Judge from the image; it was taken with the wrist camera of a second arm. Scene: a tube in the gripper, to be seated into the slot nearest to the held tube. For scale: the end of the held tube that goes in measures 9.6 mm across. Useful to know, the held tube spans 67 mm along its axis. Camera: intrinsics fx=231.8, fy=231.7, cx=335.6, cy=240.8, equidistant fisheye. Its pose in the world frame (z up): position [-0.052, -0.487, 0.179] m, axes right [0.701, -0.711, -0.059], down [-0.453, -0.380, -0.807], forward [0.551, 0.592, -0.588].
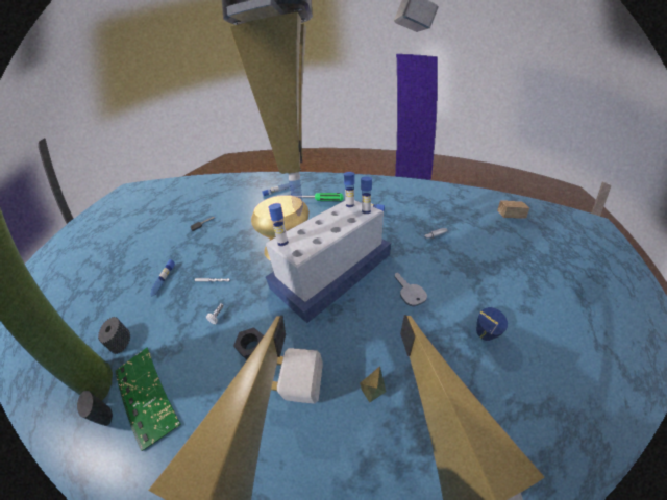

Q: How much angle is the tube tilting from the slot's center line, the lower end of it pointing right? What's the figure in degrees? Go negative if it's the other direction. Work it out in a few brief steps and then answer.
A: Lower end at (299, 215)
30 mm back along its center line: (295, 182)
If it were straight, that would be at (294, 184)
The difference has a component of 1.0 px right
At about 1.19 px/mm, that's 1.0 / 1.19 = 0.8 mm
Its back end leans asin(0.8 / 30) = 2° that way, so its lower end points left
Final answer: -2
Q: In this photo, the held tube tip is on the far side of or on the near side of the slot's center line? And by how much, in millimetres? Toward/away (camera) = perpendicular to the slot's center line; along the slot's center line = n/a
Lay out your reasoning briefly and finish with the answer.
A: Lower end at (299, 215), slot at (302, 231)
Gap along the axis ≈ 18.6 mm
Pushed straight in, it lands at (302, 232)
Its miss has a component of 1.0 px to the near side
Scale that way ≈ 0.58 px/mm
Offset = 1.0 / 0.58 = 1.7 mm
Final answer: Near side, 1.7 mm
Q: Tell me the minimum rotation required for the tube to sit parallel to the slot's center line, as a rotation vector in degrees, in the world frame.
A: [7, -7, 0]
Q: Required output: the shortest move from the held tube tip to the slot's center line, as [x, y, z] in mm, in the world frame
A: [1.3, 1.2, 0.0]
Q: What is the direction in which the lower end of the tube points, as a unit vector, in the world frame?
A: [-0.12, -0.13, -0.99]
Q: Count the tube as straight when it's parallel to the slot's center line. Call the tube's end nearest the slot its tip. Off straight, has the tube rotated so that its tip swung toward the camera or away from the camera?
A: Toward the camera
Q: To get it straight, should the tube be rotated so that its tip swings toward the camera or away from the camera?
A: Away from the camera
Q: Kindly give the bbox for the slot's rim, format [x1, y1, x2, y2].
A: [296, 228, 307, 234]
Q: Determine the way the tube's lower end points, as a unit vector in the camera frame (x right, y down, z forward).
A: [0.07, 0.90, 0.44]
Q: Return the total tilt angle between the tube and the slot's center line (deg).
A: 10°
